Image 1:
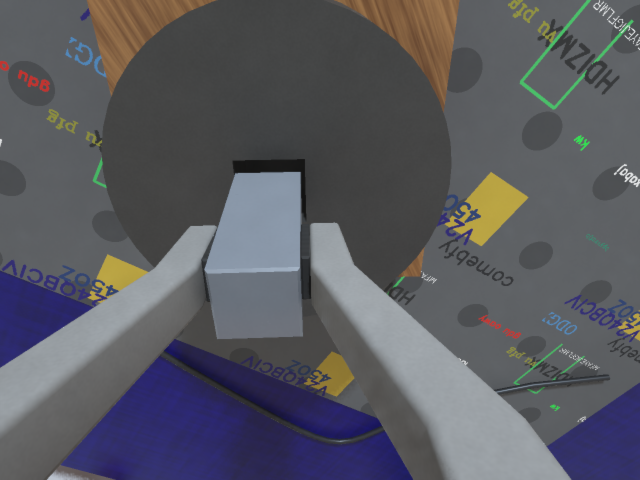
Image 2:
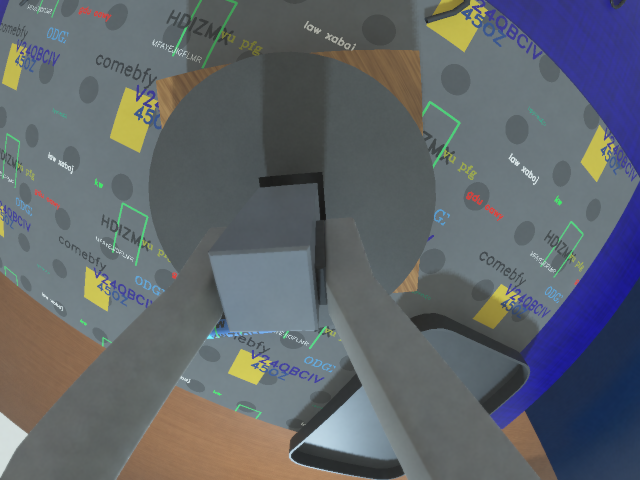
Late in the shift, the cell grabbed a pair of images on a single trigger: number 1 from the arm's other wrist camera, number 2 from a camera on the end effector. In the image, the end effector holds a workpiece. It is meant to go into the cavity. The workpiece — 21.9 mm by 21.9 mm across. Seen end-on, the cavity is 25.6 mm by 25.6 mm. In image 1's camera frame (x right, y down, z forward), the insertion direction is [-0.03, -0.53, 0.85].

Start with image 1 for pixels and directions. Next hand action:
It's lined up and straight, so slide it straight in.
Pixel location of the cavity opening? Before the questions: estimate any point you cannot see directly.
(271, 192)
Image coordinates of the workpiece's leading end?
(270, 200)
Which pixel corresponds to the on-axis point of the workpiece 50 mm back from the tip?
(258, 289)
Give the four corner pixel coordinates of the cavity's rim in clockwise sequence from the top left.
(232, 160), (304, 159), (306, 222), (239, 223)
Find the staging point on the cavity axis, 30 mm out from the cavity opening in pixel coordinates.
(264, 234)
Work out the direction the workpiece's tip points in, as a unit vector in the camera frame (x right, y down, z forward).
[-0.04, -0.53, 0.85]
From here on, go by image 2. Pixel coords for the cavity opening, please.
(293, 205)
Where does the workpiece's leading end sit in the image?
(291, 212)
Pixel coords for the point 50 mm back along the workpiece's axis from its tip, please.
(269, 279)
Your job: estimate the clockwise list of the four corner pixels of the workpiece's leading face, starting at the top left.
(261, 188), (315, 184), (319, 235), (268, 238)
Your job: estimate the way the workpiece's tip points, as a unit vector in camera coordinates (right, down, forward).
[0.02, -0.40, 0.92]
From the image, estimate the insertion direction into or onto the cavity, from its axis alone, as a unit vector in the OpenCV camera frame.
[0.01, -0.40, 0.92]
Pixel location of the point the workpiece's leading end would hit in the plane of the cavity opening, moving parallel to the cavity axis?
(292, 206)
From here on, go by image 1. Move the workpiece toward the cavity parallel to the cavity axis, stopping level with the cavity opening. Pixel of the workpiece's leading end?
(271, 191)
